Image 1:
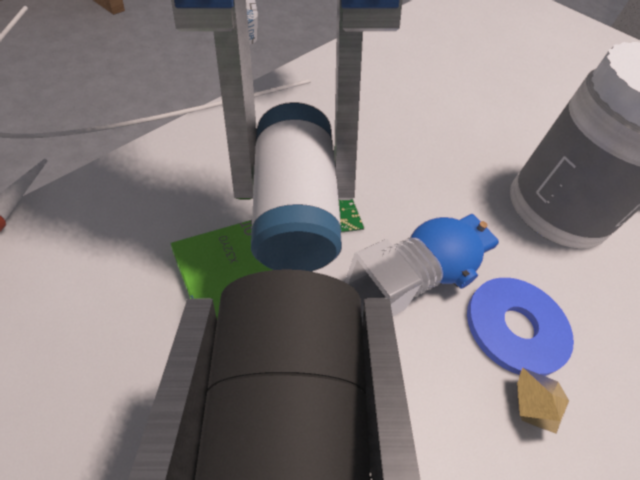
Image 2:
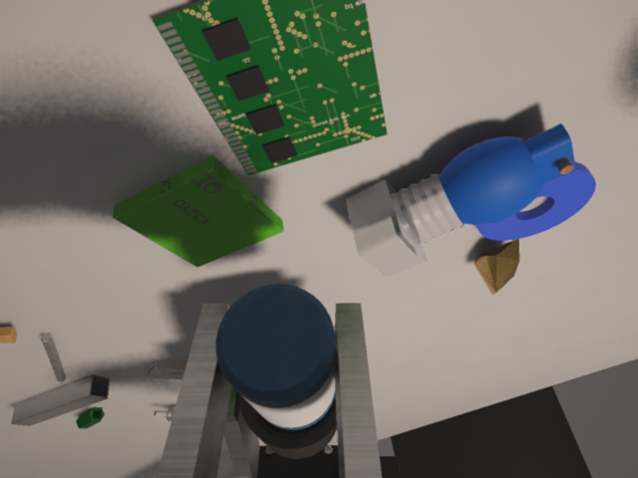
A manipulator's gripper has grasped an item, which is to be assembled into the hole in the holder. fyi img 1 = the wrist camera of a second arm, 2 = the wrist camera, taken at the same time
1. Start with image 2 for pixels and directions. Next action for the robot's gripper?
Swing the item's rear end 2.7 deg right, pivoting on its leading end. Move the item 1 mm left and 2 mm up in the image. Then slide it straight in.
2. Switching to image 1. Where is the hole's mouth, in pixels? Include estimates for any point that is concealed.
(291, 304)
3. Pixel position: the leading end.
(296, 253)
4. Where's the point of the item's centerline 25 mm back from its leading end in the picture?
(295, 196)
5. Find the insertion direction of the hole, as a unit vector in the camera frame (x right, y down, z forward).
[0.00, 0.83, -0.55]
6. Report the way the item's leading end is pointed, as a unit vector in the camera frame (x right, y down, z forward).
[0.05, 0.83, -0.55]
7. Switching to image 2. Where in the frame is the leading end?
(294, 385)
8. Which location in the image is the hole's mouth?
(292, 389)
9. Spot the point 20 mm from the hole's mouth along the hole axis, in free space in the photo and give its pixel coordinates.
(290, 378)
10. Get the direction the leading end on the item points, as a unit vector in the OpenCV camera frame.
[0.04, 0.50, 0.87]
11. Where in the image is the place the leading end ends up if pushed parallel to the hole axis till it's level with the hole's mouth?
(296, 394)
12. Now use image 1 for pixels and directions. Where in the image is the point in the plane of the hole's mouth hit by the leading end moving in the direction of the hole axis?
(295, 301)
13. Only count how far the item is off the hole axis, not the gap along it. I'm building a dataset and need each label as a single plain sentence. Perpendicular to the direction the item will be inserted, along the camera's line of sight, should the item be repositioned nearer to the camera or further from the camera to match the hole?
It should be repositioned further from the camera.
